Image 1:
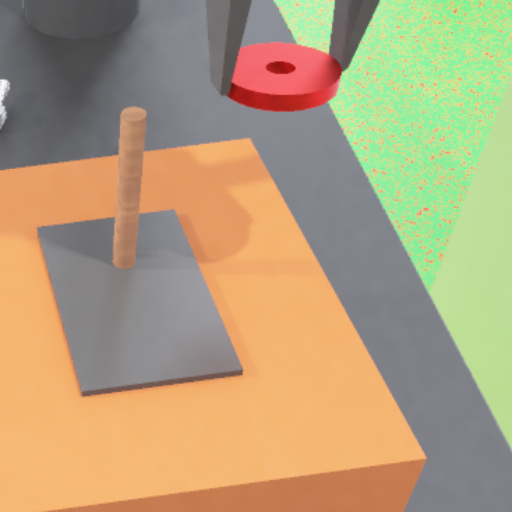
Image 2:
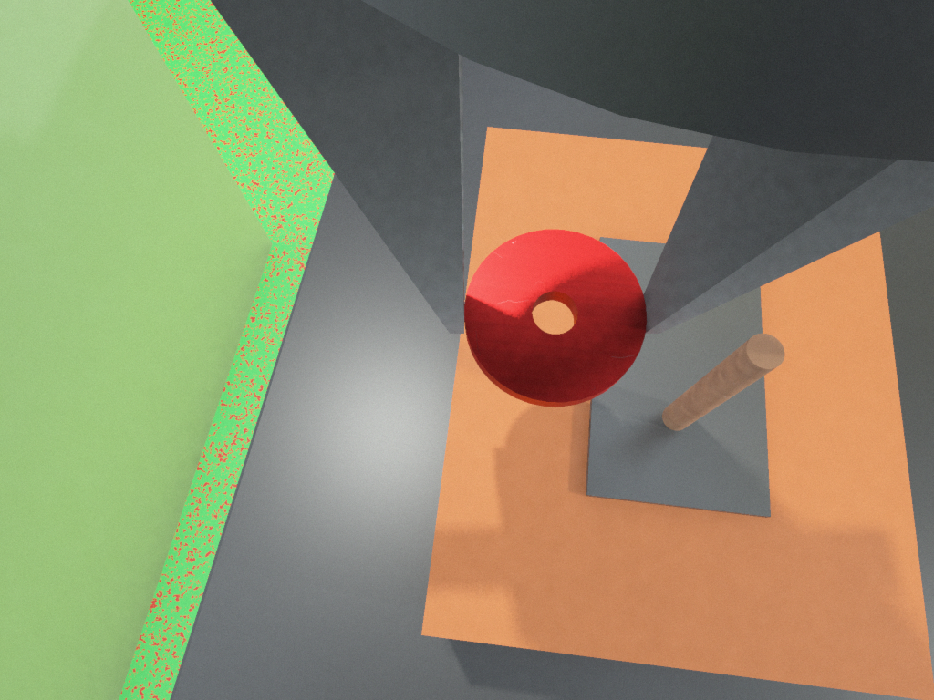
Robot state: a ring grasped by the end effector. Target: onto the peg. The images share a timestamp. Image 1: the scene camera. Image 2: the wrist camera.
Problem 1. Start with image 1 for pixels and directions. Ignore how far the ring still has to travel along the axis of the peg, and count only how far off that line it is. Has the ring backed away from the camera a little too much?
Yes

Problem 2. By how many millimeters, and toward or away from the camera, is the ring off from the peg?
15 mm away from the camera.

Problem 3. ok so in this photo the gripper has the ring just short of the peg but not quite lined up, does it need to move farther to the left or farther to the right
farther to the left

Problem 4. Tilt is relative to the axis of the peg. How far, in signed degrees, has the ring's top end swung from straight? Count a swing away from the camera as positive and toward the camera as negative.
+5°

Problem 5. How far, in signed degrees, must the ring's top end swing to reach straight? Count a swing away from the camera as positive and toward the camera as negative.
-5°

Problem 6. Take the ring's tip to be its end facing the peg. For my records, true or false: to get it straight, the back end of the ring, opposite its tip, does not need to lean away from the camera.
True
